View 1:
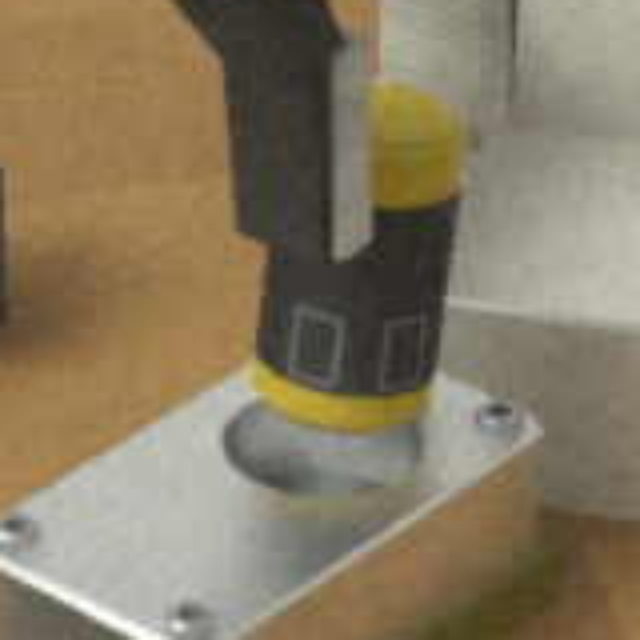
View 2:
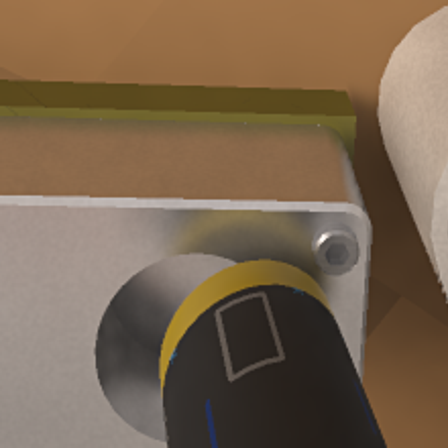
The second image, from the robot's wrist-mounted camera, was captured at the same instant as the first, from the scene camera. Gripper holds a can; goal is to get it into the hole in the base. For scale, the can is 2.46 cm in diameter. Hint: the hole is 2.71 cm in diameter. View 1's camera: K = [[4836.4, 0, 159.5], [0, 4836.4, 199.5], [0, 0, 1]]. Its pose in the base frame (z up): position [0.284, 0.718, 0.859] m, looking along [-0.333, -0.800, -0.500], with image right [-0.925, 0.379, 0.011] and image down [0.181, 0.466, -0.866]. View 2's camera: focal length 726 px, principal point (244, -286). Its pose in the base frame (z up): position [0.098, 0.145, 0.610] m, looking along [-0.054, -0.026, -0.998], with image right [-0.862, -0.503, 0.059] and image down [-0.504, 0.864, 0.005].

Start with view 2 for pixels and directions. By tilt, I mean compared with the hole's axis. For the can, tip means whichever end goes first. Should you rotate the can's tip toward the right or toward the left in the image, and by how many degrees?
Toward the right, 9°

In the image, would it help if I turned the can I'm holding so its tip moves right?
Yes

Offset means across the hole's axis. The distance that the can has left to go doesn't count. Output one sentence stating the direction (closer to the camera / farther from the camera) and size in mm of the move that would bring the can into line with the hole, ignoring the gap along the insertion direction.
Move it 2.5 mm farther from the camera.

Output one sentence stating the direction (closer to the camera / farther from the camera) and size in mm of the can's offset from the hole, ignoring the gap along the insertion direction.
The can is 2.5 mm closer to the camera.

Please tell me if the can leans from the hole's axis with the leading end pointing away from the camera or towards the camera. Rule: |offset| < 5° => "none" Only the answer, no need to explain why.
none

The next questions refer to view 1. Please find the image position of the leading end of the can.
(339, 400)

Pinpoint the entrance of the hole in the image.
(322, 441)

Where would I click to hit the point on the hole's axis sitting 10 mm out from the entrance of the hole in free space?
(324, 378)

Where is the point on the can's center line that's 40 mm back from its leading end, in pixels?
(375, 128)

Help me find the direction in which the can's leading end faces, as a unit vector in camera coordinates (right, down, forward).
[-0.10, 0.91, 0.39]

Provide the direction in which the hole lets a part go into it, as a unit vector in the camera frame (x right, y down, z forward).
[-0.01, 0.87, 0.50]

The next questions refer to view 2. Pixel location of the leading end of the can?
(246, 337)

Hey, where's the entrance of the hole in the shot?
(191, 349)

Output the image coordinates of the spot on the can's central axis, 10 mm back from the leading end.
(263, 404)

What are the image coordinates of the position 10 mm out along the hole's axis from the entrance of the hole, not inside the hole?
(190, 417)

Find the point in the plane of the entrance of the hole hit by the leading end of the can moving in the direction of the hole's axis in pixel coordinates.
(245, 327)

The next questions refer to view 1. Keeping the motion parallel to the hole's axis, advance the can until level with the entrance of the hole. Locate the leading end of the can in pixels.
(339, 411)

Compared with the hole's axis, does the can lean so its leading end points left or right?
Left

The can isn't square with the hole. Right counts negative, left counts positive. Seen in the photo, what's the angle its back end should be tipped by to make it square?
5°
